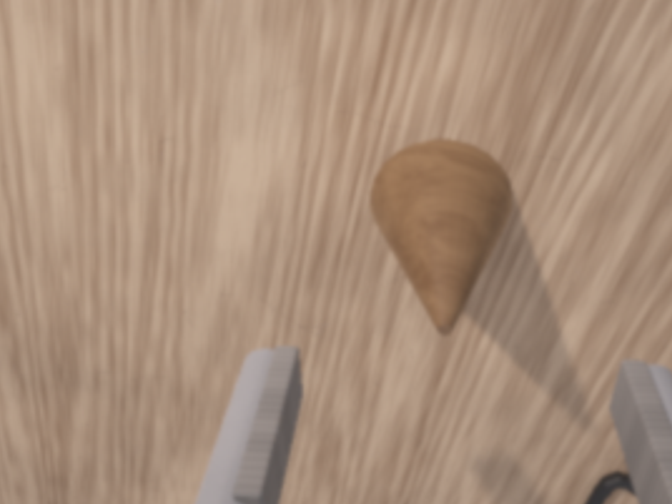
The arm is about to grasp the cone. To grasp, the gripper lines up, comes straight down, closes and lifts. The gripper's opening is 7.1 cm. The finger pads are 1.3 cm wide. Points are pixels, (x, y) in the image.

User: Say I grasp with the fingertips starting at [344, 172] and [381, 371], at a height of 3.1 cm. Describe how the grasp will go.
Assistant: The fingers miss it, and close on air.
